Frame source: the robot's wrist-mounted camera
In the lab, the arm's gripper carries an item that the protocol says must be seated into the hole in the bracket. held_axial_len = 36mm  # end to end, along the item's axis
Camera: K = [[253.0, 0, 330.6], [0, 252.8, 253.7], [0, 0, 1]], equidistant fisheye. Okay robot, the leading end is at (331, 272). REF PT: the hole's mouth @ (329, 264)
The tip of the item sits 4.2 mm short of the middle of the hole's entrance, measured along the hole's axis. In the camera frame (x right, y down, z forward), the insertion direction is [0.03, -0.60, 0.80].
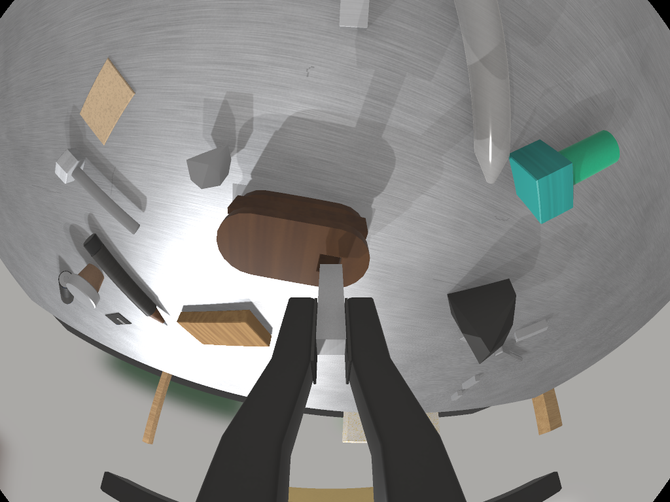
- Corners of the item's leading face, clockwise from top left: (320, 263), (342, 263), (341, 280), (320, 280)
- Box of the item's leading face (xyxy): [320, 263, 342, 280]
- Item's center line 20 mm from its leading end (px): (331, 309)
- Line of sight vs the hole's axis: 39°
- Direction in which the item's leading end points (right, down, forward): [0.00, -0.56, 0.83]
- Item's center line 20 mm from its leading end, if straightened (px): (329, 310)

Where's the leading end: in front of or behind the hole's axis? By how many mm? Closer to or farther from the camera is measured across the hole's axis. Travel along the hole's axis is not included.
0.4 mm behind

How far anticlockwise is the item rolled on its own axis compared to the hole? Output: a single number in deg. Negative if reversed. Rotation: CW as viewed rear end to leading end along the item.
+11

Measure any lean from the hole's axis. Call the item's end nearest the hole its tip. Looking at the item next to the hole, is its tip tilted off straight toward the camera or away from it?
Its tip is tilted off away from the camera.

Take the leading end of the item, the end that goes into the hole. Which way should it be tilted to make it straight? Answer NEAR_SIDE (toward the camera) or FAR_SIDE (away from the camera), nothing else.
NEAR_SIDE

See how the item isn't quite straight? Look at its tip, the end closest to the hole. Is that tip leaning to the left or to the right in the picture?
Left

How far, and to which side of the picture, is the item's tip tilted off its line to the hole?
2° to the left
